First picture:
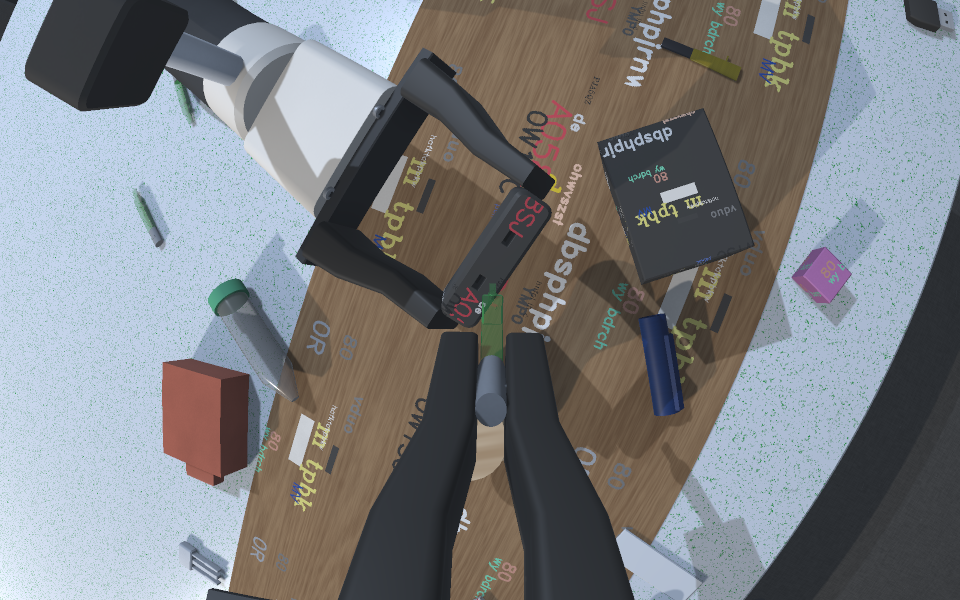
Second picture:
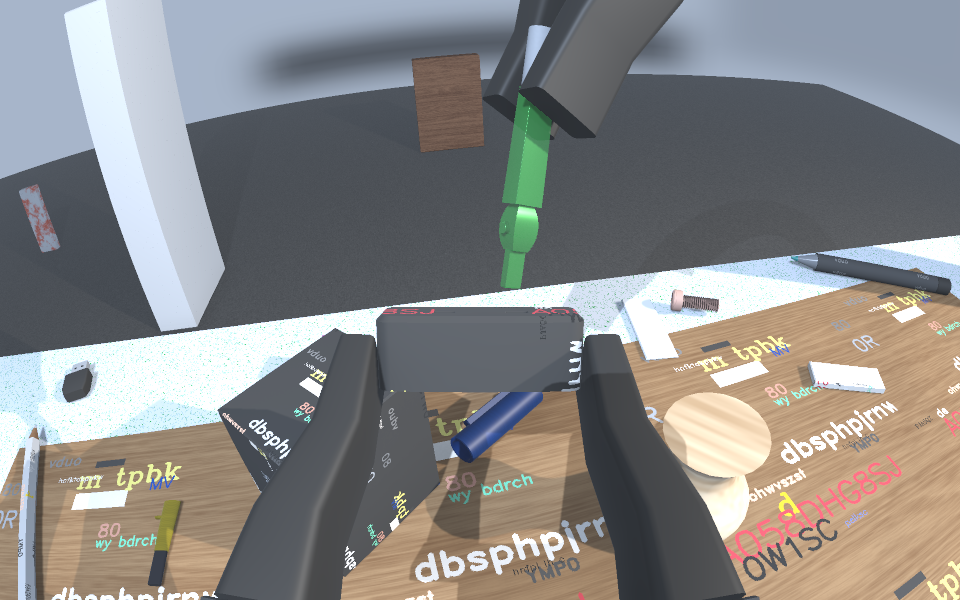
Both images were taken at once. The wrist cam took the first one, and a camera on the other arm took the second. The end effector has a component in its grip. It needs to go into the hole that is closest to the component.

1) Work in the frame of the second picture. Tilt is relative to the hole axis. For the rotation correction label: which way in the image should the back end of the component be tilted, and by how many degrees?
Left, 7.6°
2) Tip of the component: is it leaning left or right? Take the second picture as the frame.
Left.
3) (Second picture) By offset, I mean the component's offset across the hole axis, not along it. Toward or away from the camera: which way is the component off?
Away from the camera
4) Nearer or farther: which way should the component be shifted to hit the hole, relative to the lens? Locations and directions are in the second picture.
Nearer
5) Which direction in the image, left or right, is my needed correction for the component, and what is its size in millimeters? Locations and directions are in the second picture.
Right, 1.4 mm
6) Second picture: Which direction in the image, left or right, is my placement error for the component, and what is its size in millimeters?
Left, 1.4 mm
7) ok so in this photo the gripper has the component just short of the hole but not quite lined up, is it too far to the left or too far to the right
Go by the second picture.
too far to the left
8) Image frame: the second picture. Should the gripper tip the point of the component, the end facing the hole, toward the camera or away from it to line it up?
Away from it
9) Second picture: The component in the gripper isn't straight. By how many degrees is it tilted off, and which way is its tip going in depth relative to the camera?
1.7°, tip toward the camera
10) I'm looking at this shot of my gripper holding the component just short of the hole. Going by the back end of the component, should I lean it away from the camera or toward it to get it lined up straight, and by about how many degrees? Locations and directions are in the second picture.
Toward the camera, 1.7°
